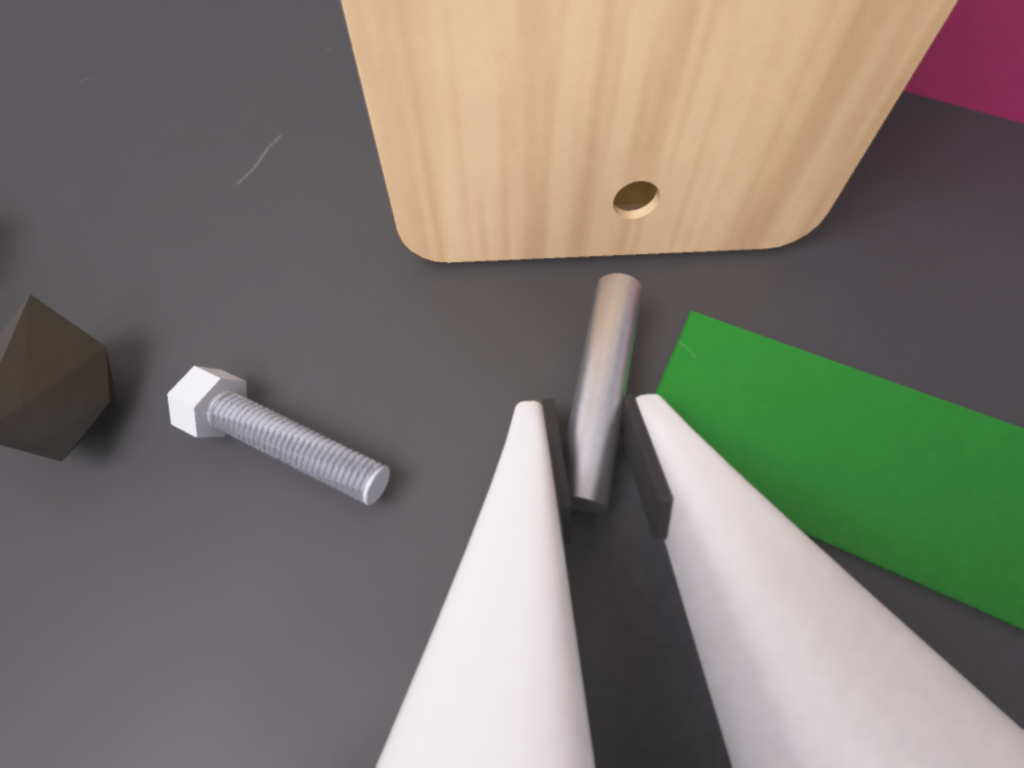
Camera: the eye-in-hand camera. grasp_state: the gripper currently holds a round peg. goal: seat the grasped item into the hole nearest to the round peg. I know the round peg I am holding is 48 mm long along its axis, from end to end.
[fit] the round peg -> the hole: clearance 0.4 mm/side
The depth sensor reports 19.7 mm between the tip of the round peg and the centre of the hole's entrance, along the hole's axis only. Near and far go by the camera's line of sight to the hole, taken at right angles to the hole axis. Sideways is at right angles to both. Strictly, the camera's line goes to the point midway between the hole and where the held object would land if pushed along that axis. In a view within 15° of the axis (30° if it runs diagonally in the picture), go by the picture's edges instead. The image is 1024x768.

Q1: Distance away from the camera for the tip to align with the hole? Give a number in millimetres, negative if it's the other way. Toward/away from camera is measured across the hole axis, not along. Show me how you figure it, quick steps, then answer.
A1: Tip at (619, 287), hole at (636, 200)
Gap along the axis ≈ 19.7 mm
Pushed straight in, it lands at (606, 225)
Its miss has a component of 15.1 px away from the camera
Scale that way ≈ 3.29 px/mm
Offset = 15.1 / 3.29 = 4.6 mm
Answer: -4.6
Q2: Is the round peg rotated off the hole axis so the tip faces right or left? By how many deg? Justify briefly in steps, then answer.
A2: Tip at (619, 287)
30 mm back along its center line: (596, 412)
If it were straight, that would be at (644, 408)
The difference has a component of 47.9 px left
At about 5.34 px/mm, that's 47.9 / 5.34 = 9.0 mm
Its rear end leans asin(9.0 / 30) = 17° that way, so its tip points right
Answer: Right, 17 degrees
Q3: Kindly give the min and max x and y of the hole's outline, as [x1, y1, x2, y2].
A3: [612, 181, 659, 218]
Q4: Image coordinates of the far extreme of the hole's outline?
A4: (639, 217)
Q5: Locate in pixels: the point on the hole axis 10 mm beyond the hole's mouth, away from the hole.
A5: (644, 231)
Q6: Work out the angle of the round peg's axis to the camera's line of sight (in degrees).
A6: 53 degrees
